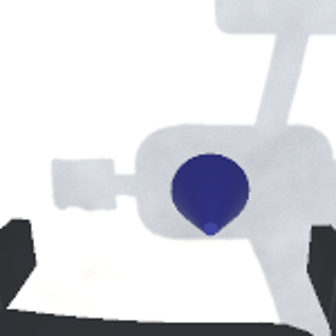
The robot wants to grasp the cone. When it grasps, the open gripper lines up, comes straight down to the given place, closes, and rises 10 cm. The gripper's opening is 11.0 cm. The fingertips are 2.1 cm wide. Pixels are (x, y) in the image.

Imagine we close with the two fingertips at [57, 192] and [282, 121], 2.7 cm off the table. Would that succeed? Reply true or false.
false
